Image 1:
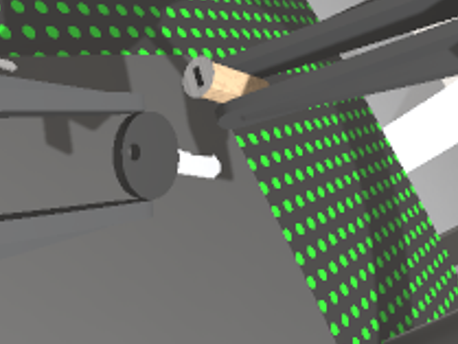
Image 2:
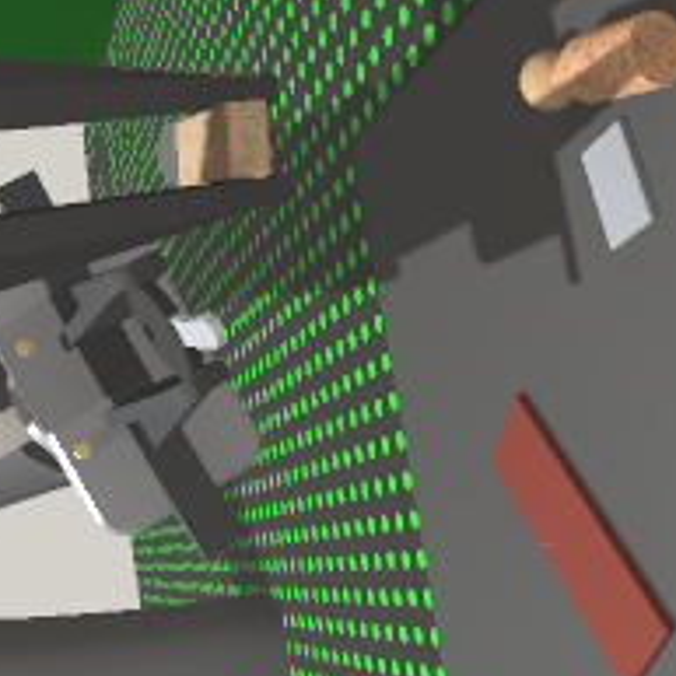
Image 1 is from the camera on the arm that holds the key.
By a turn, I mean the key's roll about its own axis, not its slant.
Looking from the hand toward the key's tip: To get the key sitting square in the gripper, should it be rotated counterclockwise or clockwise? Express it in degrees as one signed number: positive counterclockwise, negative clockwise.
+2
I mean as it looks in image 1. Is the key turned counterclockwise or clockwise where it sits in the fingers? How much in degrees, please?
clockwise, 2°
